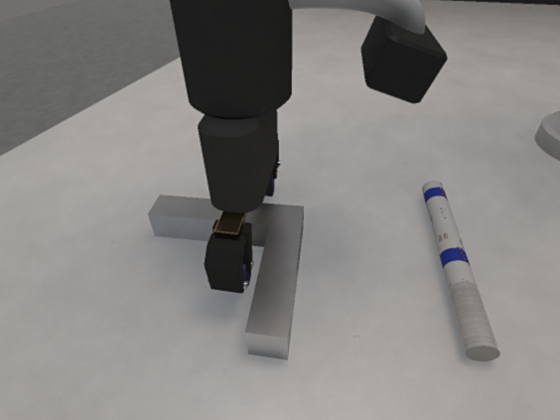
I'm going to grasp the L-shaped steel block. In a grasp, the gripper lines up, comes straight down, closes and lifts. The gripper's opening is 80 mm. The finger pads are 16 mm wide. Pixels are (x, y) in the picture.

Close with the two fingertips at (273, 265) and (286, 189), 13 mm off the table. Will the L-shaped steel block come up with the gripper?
No.
